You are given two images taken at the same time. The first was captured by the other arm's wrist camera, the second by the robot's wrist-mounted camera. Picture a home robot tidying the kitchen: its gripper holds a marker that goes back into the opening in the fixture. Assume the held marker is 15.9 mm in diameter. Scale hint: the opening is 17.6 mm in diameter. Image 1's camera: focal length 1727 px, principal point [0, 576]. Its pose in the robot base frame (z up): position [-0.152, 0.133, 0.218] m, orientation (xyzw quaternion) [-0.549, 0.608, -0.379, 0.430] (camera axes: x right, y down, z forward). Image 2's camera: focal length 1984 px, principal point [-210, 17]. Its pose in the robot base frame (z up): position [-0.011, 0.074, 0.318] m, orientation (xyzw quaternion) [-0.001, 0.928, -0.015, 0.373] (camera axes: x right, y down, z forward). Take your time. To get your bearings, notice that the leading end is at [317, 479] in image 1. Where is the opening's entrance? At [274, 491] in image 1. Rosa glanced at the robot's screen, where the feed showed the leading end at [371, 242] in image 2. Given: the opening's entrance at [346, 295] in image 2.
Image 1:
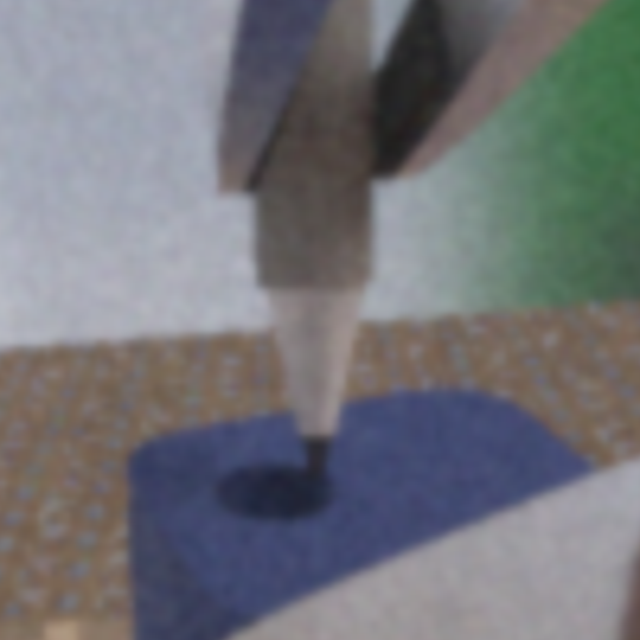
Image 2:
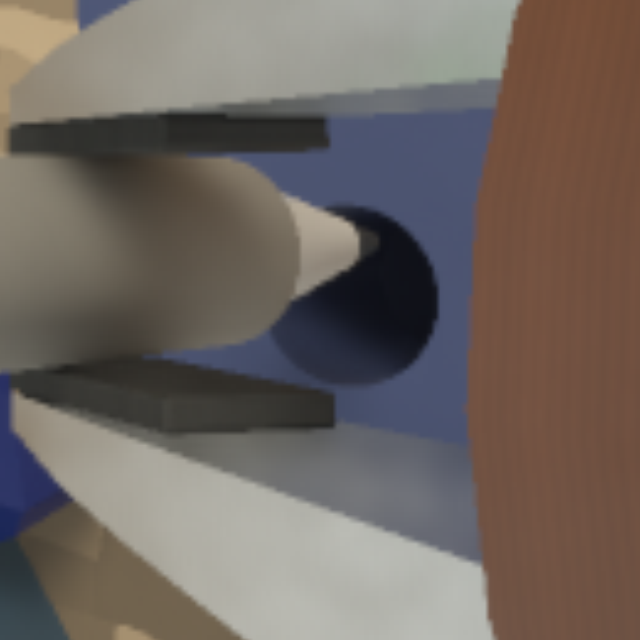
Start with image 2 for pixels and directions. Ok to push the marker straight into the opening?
No. Tilt the marker's tail end 10 deg to the near side, pivoting on its leading end. Shift the marker 4.7 mm toward the bottom of the picture and 4.3 mm to the far side. Then guide it straight in.
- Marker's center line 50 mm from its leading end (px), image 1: [312, 113]
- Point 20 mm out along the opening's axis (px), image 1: [276, 362]
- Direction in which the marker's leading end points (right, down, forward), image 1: [0.08, 0.93, 0.35]
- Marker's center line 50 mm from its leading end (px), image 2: [65, 258]
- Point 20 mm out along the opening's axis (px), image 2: [277, 307]
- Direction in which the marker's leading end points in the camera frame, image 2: [0.68, 0.06, 0.73]
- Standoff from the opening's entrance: 3.2 mm
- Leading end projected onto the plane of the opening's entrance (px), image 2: [381, 241]
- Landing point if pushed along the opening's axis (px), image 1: [317, 499]

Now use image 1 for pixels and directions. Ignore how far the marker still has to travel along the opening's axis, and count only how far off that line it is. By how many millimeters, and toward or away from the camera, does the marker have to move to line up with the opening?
2.1 mm away from the camera.

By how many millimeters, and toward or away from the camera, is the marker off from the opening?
2.1 mm toward the camera.

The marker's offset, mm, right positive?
6.0 mm

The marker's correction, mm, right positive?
-6.0 mm
